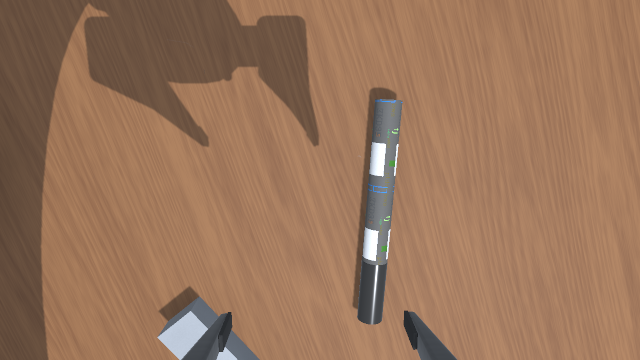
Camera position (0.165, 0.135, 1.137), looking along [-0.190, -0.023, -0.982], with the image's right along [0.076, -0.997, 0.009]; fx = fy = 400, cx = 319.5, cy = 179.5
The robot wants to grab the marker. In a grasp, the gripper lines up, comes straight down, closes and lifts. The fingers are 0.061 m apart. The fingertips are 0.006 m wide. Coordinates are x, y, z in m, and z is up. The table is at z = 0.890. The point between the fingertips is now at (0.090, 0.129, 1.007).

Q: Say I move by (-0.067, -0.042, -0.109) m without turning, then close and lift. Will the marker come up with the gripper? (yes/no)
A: no
